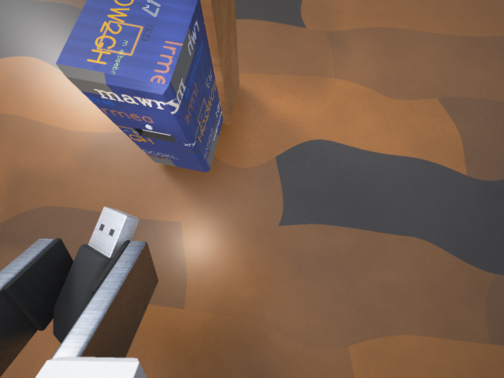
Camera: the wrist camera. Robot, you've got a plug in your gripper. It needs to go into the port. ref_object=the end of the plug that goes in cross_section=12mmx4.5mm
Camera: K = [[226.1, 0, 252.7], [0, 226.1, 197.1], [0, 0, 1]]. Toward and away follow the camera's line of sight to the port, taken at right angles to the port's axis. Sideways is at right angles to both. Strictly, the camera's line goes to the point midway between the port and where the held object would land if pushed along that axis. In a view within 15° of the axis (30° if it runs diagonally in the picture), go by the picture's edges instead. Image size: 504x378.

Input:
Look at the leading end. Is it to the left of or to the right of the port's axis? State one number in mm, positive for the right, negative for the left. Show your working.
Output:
Leading end at (122, 212), port at (156, 135)
Gap along the axis ≈ 26.7 mm
Pushed straight in, it lands at (149, 132)
Its miss has a component of 7.5 px to the left
Scale that way ≈ 3.46 px/mm
Offset = 7.5 / 3.46 = 2.2 mm
=> -2.2

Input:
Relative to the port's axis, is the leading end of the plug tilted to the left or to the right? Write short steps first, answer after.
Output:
Leading end at (122, 212)
20 mm back along its center line: (94, 280)
If it were straight, that would be at (97, 283)
The difference has a component of 4.3 px to the left
At about 4.2 px/mm, that's 4.3 / 4.2 = 1.0 mm
Its back end leans asin(1.0 / 20) = 3° that way, so its leading end points to the right
=> right

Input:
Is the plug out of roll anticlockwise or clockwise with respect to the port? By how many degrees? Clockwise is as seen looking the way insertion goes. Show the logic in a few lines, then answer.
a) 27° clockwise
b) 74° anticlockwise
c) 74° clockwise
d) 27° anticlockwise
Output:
Across its leading end, its midline runs from (114, 210) to (128, 213)
Matched to the port, that would run from (117, 211) to (126, 213)
So it's rolled about 27° anticlockwise
=> d

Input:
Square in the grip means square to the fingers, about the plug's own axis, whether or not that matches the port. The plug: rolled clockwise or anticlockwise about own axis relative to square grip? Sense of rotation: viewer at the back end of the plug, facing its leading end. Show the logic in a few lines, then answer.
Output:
Across its leading end, its midline runs from (114, 210) to (128, 213)
Square in the fingers, that would run from (117, 211) to (126, 212)
So it's rolled about 28° anticlockwise
=> anticlockwise

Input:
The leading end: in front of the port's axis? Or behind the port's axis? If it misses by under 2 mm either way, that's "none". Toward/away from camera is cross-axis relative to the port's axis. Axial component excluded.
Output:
none

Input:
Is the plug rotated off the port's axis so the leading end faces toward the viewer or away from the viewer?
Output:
toward
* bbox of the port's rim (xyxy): [133, 127, 177, 143]
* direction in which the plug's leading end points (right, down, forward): [0.30, -0.94, 0.14]
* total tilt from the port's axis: 8°
